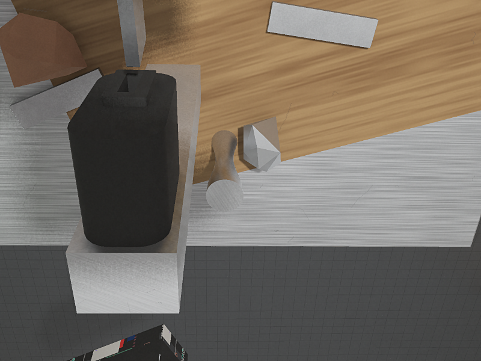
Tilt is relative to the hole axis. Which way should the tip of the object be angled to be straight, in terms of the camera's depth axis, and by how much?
Toward the camera, 16°
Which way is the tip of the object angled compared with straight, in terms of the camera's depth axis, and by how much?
Away from the camera, 16°
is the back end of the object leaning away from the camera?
no
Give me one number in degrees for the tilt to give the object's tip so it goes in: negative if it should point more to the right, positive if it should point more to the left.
+2°
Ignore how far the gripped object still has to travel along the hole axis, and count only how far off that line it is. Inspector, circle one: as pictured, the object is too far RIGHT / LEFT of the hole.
Right
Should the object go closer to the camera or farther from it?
Closer
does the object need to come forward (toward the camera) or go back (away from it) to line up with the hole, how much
forward, 3 mm
